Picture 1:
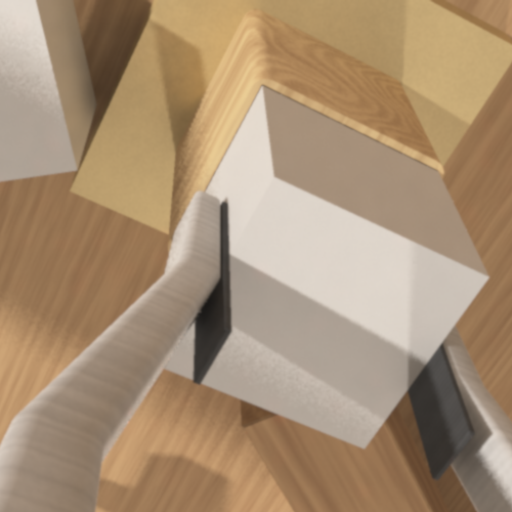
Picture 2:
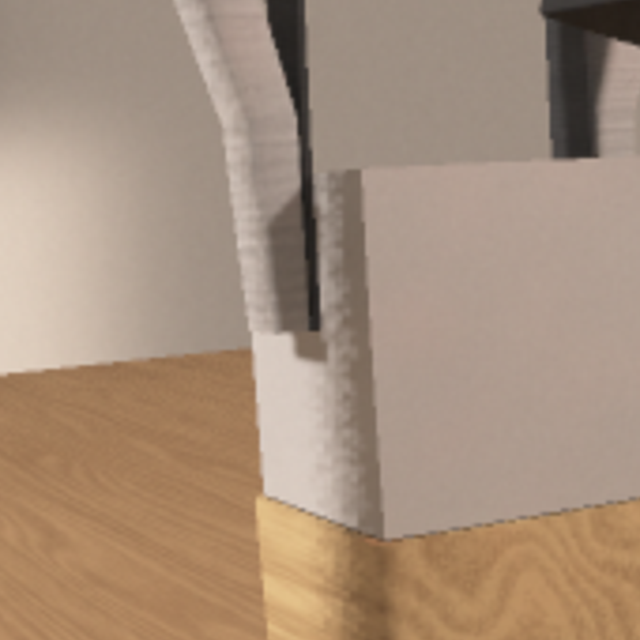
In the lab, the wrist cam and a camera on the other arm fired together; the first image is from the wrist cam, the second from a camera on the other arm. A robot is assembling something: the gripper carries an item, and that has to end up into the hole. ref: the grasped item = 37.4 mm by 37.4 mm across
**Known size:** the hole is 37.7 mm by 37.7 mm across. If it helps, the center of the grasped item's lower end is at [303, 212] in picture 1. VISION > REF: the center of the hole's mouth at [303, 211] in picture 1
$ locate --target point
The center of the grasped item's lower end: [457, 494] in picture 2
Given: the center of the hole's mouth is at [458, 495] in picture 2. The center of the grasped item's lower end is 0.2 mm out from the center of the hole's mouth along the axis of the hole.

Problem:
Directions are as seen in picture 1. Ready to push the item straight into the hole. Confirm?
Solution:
Yes. It's lined up and straight, so push it straight in.
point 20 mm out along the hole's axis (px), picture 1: [312, 261]
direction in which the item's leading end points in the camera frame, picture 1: [-0.01, -0.51, 0.86]
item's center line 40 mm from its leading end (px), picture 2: [439, 171]
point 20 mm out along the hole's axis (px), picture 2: [448, 335]
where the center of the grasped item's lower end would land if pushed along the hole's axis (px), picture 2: [458, 495]
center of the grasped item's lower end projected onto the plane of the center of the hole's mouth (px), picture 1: [303, 211]
